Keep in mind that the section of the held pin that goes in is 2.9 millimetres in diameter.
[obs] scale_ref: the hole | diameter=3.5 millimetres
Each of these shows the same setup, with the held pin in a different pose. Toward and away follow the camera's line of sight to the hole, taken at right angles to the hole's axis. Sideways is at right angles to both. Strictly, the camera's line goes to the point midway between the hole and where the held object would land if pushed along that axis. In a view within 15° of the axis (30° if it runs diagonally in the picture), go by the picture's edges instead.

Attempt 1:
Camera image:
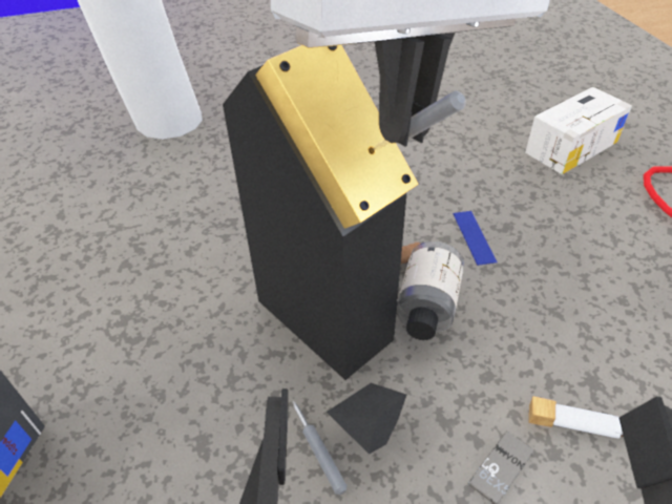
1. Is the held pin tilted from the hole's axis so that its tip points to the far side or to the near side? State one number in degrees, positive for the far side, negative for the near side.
0
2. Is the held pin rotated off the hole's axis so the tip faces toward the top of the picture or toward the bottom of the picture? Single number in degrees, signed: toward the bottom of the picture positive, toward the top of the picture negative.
0
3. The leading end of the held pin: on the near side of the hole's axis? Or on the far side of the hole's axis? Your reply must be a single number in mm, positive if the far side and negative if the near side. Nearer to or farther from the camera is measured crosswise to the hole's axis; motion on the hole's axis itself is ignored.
0

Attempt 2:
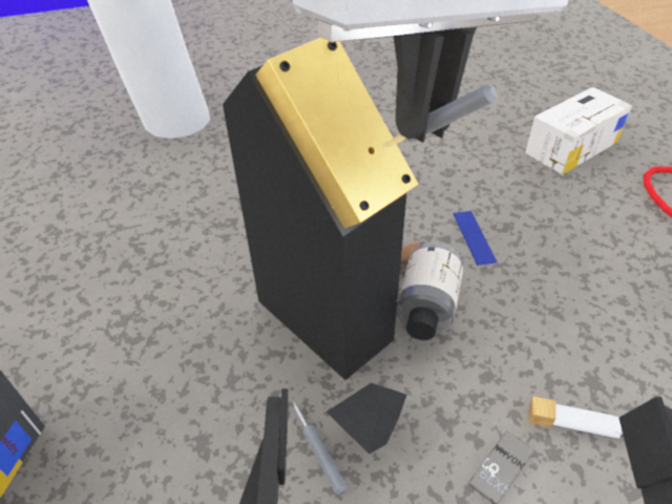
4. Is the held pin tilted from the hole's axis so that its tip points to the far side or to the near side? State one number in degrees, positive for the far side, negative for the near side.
-11
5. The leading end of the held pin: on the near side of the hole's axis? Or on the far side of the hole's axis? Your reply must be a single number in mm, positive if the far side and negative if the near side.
1

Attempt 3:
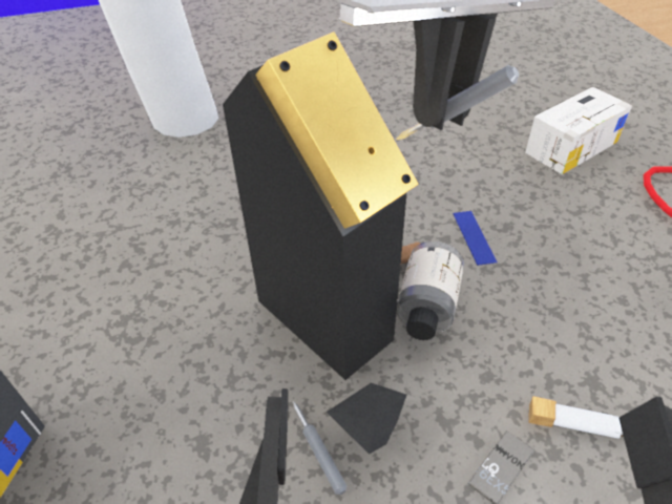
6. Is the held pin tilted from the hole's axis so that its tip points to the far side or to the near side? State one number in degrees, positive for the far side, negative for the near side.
-15
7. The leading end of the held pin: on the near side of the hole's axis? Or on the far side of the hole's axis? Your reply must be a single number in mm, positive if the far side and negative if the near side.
6

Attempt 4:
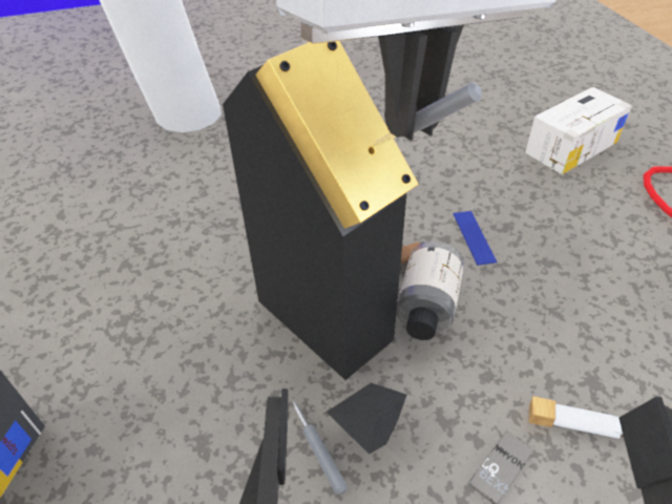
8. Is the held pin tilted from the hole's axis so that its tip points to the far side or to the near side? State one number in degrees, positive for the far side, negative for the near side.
-8

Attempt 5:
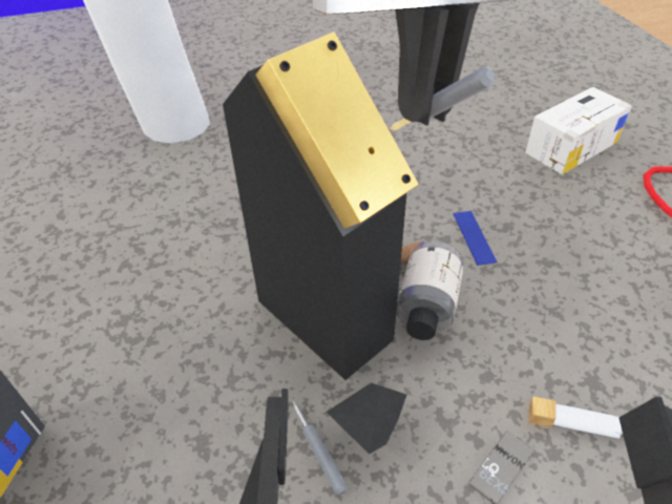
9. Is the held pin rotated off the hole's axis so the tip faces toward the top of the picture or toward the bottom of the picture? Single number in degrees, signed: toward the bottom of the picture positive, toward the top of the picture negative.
-2

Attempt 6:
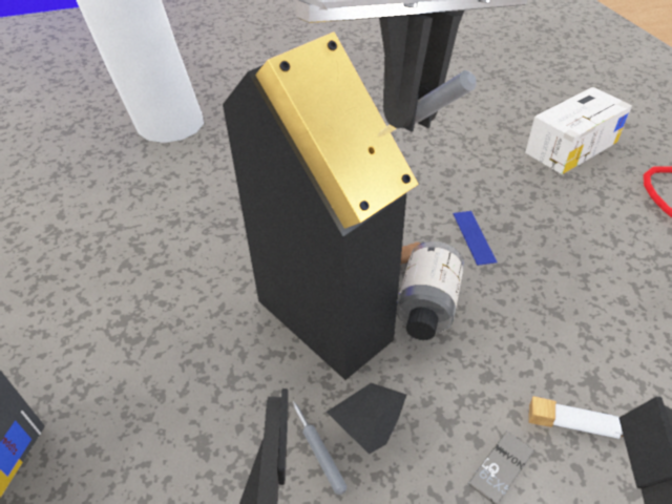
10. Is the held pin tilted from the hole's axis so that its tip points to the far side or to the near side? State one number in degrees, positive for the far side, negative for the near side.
0
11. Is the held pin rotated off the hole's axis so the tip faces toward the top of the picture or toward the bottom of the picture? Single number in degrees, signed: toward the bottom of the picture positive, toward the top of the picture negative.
0
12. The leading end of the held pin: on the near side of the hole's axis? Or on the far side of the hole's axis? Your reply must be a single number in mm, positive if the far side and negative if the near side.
-4

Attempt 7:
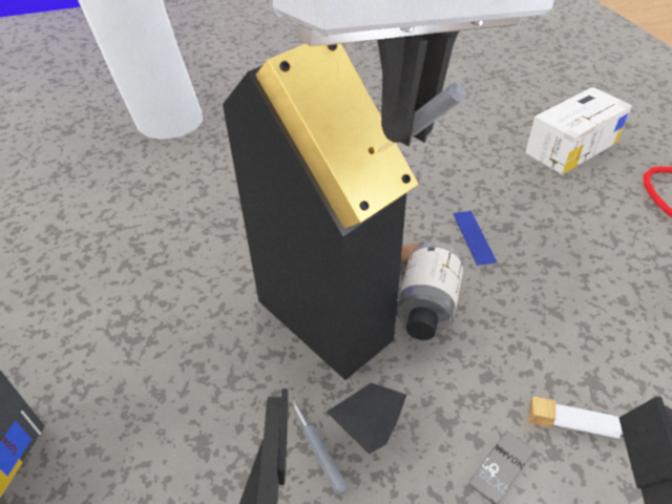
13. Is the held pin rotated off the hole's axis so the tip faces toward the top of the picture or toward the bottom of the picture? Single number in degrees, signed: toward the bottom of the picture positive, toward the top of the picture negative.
5

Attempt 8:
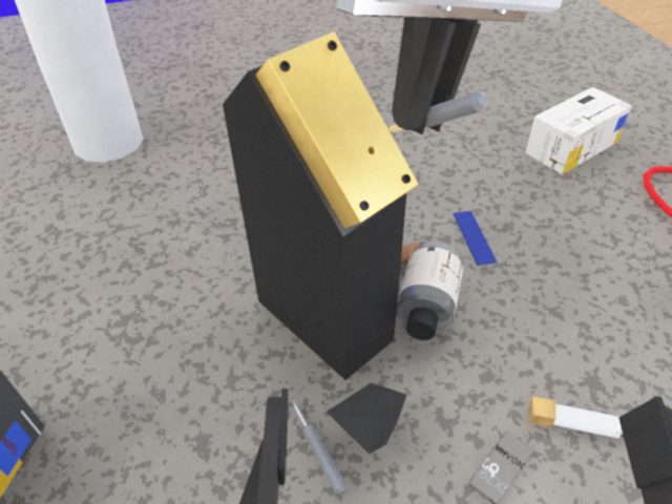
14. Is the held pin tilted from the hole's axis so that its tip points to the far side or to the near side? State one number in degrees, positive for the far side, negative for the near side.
5
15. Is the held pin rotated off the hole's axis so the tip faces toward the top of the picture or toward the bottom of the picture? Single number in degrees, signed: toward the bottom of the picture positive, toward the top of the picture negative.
-8
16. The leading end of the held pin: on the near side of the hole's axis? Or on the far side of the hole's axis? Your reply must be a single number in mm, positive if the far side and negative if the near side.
4
